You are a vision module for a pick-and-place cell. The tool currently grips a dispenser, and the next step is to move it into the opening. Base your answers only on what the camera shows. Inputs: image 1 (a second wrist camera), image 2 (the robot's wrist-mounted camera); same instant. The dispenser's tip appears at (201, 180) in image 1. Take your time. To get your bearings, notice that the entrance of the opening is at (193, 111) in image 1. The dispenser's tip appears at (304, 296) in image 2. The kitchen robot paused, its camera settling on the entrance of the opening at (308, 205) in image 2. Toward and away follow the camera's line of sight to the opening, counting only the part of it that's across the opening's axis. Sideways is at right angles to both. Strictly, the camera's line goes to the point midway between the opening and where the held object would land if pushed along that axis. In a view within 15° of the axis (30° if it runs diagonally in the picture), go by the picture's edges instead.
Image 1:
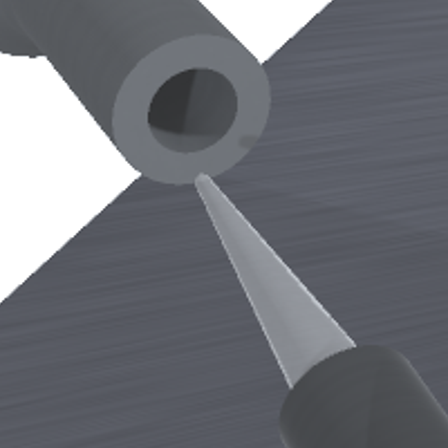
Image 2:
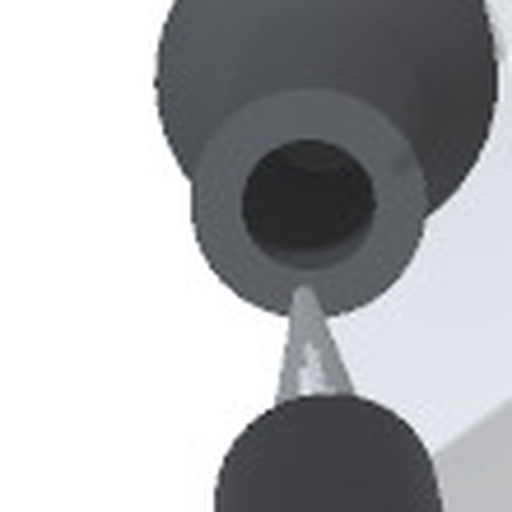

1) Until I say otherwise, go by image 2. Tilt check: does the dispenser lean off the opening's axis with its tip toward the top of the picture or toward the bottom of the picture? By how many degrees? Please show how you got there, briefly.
Tip at (304, 296)
30 mm back along its center line: (323, 471)
If it were straight, that would be at (285, 437)
The difference has a component of 35.4 px toward the bottom of the picture
At about 17.94 px/mm, that's 35.4 / 17.94 = 2.0 mm
Its back end leans asin(2.0 / 30) = 4° that way, so its tip points toward the top of the picture
Final answer: up, 4°
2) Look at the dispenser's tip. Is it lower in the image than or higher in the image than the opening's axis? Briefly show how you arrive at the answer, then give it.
Tip at (304, 296), opening at (308, 205)
Gap along the axis ≈ 10.5 mm
Pushed straight in, it lands at (309, 257)
Its miss has a component of 52.6 px toward the bottom of the picture
Scale that way ≈ 14.27 px/mm
Offset = 52.6 / 14.27 = 3.7 mm
Final answer: lower
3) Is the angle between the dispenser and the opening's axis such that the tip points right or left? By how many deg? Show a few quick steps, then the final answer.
Tip at (304, 296)
30 mm back along its center line: (323, 471)
If it were straight, that would be at (285, 437)
The difference has a component of 37.7 px right
At about 18.71 px/mm, that's 37.7 / 18.71 = 2.0 mm
Its back end leans asin(2.0 / 30) = 4° that way, so its tip points left
Final answer: left, 4°
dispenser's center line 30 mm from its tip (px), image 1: (329, 376)
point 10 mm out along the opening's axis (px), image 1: (232, 155)
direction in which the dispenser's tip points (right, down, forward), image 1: [-0.51, -0.54, 0.67]
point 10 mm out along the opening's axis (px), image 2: (304, 238)
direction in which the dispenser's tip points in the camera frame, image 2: [-0.13, -0.22, 0.97]
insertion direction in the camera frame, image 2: [-0.06, -0.16, 0.99]
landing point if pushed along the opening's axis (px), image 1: (161, 131)
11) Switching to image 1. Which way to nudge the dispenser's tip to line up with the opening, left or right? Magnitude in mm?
right, 3.7 mm
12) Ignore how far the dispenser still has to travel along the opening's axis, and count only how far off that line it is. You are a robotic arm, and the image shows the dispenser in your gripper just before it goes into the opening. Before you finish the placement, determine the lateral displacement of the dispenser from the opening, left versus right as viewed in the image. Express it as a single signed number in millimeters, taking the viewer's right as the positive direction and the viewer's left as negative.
-3.7 mm
